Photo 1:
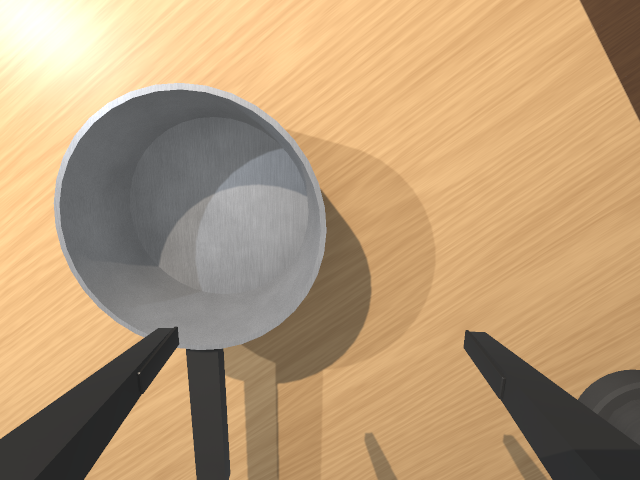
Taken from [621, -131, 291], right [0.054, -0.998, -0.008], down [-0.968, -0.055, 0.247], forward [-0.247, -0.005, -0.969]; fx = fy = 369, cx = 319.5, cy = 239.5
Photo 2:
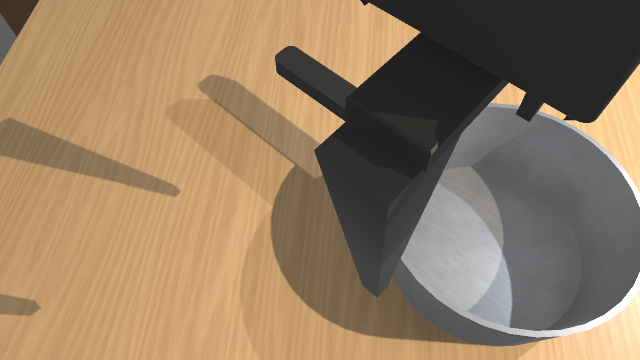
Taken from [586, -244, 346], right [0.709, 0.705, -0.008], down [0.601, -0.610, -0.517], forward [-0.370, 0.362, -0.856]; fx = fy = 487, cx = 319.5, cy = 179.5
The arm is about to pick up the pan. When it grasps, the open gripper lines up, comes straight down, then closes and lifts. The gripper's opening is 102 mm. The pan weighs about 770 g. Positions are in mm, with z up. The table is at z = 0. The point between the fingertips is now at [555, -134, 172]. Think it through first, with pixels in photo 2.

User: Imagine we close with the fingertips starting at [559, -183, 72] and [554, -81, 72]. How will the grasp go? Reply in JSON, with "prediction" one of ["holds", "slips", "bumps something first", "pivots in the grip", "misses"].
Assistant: Open fingertips: [367, 341] and [471, 217]
Their height above the table: 72 mm
Way in: clear.
Between the pads: nothing. They close 3 mm short of it.
Answer: {"prediction": "misses"}
